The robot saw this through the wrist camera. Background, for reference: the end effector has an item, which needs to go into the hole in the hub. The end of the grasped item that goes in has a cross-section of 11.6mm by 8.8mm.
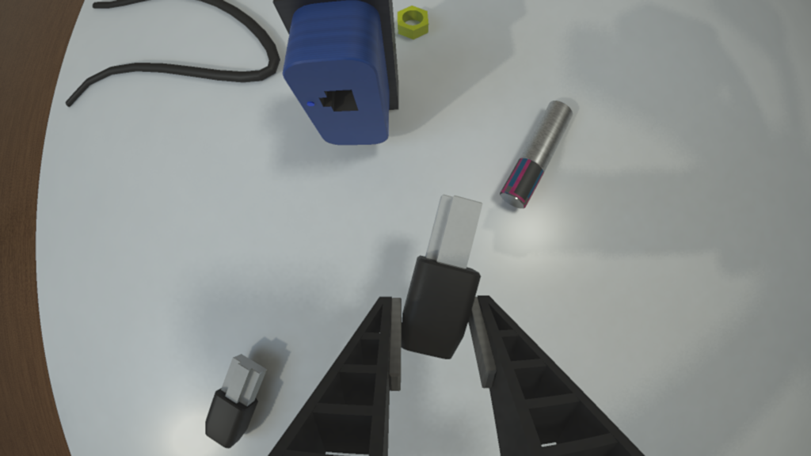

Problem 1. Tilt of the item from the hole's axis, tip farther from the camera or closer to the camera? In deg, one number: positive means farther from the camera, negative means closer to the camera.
-7
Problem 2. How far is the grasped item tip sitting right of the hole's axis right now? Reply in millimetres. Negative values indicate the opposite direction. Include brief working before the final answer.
Tip at [464, 201], hole at [342, 101]
Gap along the axis ≈ 27.5 mm
Pushed straight in, it lands at [459, 95]
Its miss has a component of 118.2 px right
Scale that way ≈ 3.92 px/mm
Offset = 118.2 / 3.92 = 30.2 mm
Answer: +30.2
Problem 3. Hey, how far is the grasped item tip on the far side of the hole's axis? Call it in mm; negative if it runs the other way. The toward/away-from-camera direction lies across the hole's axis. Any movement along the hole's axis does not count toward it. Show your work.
Tip at [464, 201], hole at [342, 101]
Gap along the axis ≈ 27.5 mm
Pushed straight in, it lands at [459, 95]
Its miss has a component of 6.1 px closer to the camera
Scale that way ≈ 1.82 px/mm
Offset = 6.1 / 1.82 = 3.4 mm
Answer: -3.4
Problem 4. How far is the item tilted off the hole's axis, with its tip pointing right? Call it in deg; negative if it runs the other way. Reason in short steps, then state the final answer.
Tip at [464, 201]
30 mm back along its center line: [431, 324]
If it were straight, that would be at [465, 331]
The difference has a component of 32.0 px left
At about 4.28 px/mm, that's 32.0 / 4.28 = 7.5 mm
Its tail end leans asin(7.5 / 30) = 14° that way, so its tip points right
Answer: +14
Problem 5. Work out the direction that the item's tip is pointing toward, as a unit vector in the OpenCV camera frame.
[0.25, -0.97, 0.02]
